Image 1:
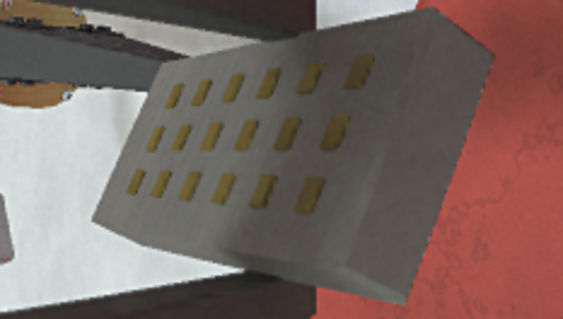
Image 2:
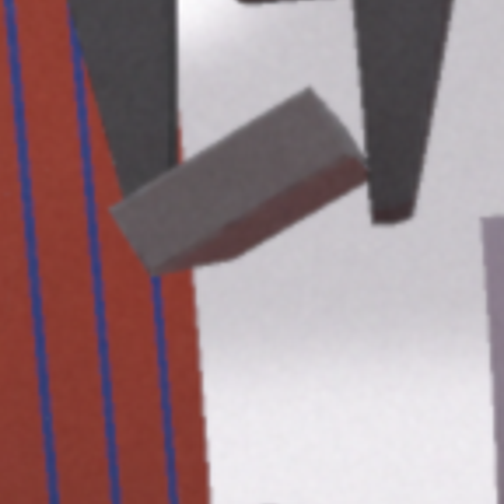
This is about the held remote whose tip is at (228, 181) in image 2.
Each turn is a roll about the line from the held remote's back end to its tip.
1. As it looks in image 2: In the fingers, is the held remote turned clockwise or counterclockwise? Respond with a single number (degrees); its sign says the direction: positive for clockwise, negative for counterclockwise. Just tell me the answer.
-26

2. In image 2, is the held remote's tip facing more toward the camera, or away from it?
toward

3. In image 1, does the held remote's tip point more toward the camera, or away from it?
away

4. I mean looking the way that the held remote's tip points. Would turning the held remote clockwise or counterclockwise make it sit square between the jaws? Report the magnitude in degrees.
26° counterclockwise

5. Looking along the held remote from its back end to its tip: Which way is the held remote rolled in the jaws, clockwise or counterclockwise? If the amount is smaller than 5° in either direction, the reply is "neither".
clockwise
